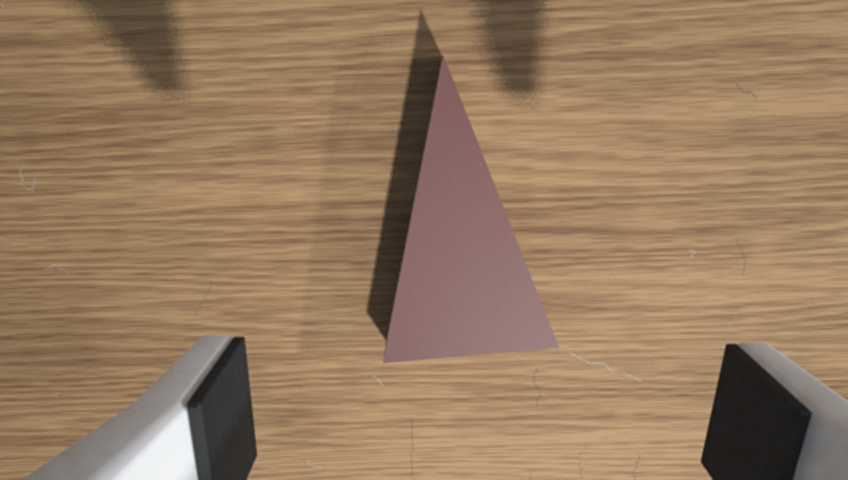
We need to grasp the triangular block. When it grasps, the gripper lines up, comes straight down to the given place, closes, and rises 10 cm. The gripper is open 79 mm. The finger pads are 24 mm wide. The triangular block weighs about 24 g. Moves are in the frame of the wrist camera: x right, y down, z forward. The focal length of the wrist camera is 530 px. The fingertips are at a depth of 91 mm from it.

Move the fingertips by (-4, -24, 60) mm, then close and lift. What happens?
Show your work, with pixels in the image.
Open fingertips: (307, 250) and (584, 254)
Their height above the table: 4 mm
Way in: clear.
The fingers overlap it by 9 mm from their tips.
Width at the pads: 39 mm
Once gripped, the pads press on it about 15° from head-on.
Weight: about 24 g
Center of mass: (461, 258), 1 mm horizontally from the middle of where it's gripped
The pads can hold that.
Answer: It's held firmly, and lifts cleanly.
